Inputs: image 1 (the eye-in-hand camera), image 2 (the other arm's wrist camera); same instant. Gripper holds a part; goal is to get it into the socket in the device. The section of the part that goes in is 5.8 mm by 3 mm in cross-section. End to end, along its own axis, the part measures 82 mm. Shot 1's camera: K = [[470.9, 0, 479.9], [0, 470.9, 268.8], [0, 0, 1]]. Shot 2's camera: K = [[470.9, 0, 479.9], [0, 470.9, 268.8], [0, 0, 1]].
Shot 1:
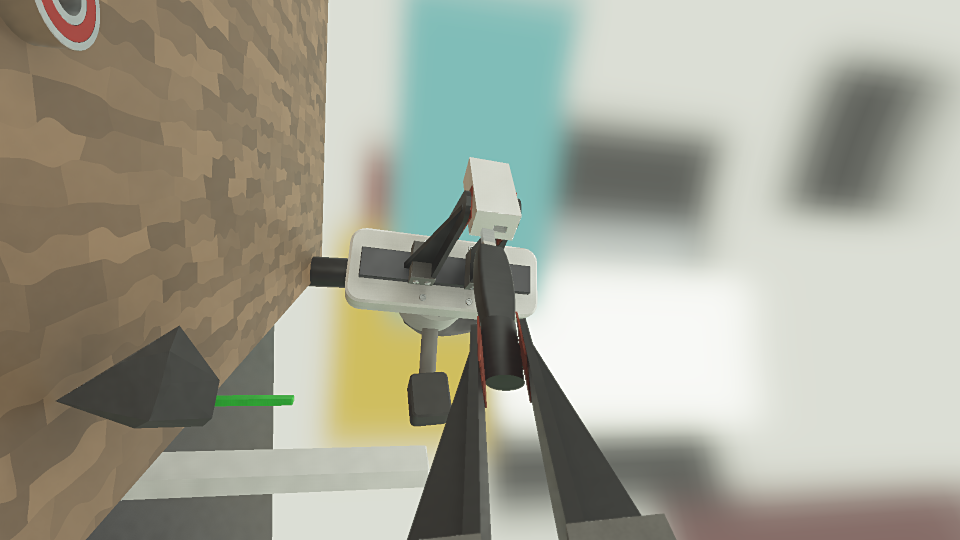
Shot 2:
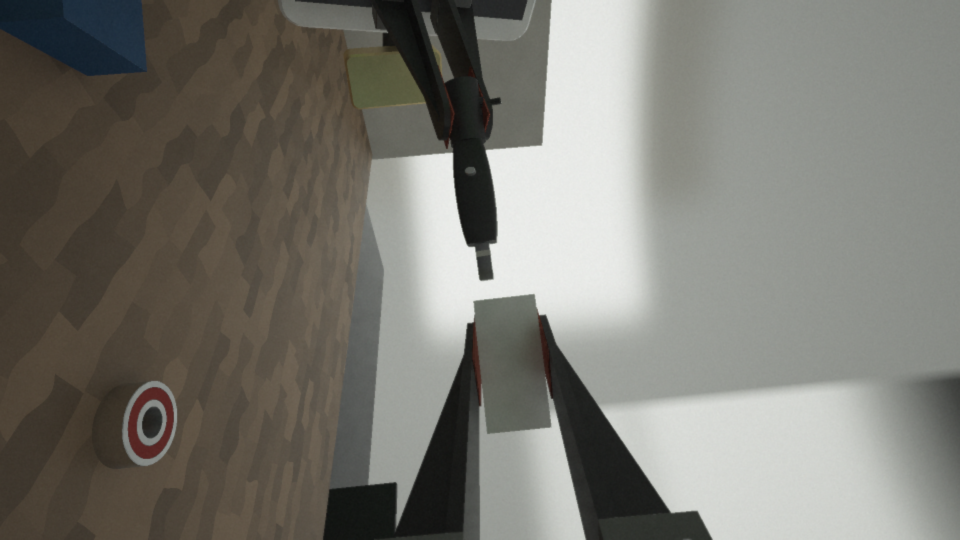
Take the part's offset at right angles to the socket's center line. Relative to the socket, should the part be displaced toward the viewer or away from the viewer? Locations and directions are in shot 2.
Toward the viewer

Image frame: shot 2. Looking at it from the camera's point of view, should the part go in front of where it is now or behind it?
front

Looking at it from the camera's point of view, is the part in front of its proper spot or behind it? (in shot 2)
behind

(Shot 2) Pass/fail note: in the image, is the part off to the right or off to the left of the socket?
Off to the left

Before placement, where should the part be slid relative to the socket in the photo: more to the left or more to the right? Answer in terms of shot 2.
It should be slid more to the right.

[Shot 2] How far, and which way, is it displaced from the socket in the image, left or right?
9 mm left
